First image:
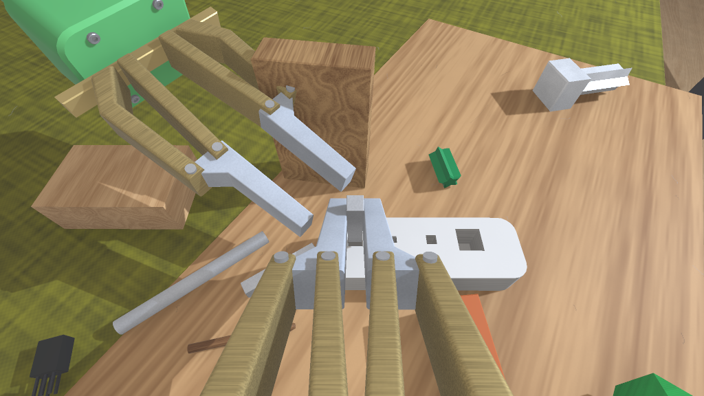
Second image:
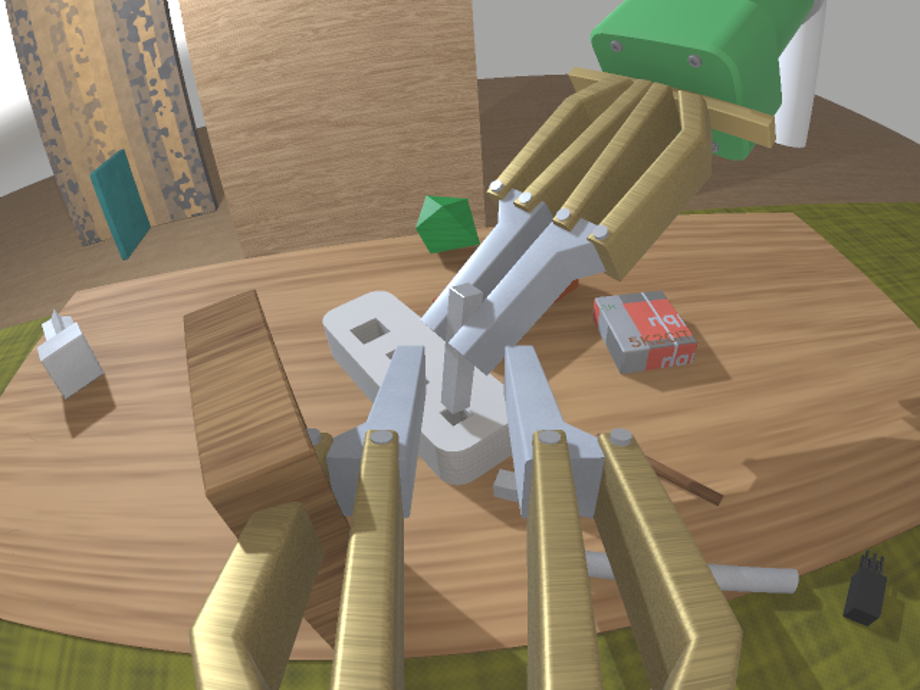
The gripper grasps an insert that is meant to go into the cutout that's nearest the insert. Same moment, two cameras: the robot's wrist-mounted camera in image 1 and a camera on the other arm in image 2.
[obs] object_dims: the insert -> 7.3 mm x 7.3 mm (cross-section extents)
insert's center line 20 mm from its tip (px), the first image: [355, 223]
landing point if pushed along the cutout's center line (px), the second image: [456, 413]
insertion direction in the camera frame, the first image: [0.00, 0.57, 0.82]
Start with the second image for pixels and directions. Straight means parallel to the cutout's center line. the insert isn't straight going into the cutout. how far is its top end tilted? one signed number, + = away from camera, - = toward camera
+5°
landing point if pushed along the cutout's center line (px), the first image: [354, 239]
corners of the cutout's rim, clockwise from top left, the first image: [347, 232], [361, 232], [362, 245], [347, 245]
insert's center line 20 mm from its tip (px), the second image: [459, 359]
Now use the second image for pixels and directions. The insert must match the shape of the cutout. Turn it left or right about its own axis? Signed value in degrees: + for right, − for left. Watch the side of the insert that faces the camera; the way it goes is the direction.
0
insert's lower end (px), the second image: [455, 405]
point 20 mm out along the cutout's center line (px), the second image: [451, 372]
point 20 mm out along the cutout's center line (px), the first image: [355, 221]
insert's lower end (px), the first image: [354, 235]
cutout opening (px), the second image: [455, 413]
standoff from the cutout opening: 4.2 mm
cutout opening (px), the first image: [354, 239]
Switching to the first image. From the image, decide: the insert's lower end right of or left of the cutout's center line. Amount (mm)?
0.0 mm
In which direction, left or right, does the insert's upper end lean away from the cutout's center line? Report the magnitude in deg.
0 degrees
